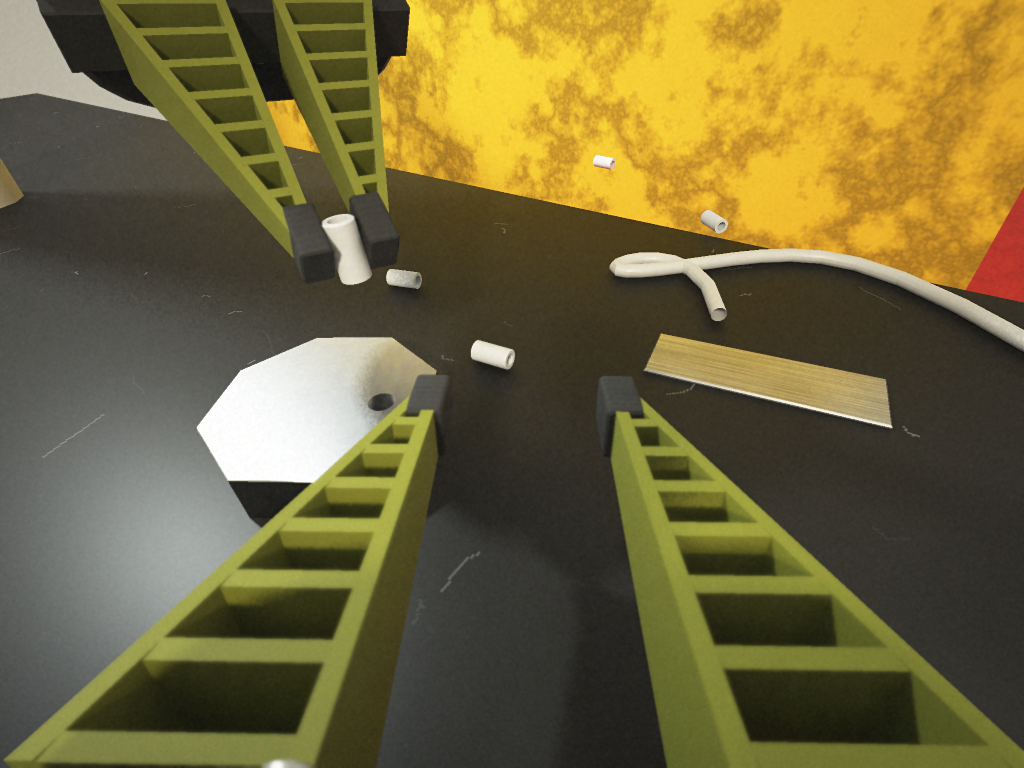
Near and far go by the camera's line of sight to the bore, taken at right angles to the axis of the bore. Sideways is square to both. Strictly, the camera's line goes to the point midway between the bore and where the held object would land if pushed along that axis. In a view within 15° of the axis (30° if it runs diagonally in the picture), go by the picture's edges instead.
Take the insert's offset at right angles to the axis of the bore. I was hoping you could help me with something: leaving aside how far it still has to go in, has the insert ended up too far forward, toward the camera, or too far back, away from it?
forward
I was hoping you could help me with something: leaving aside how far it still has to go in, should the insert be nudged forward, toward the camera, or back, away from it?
back
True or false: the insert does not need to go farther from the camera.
False
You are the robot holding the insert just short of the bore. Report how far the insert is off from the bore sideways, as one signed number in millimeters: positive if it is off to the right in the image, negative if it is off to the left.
+2.4 mm
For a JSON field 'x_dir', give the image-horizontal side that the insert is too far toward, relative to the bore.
right
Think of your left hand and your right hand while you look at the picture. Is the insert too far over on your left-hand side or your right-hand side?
It's too far over on the right-hand side.
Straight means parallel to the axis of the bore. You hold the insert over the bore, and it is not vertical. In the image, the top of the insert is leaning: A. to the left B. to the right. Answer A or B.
A
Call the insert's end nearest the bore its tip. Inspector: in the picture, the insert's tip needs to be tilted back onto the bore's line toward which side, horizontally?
Left
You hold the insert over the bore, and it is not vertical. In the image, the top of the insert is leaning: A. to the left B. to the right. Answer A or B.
A
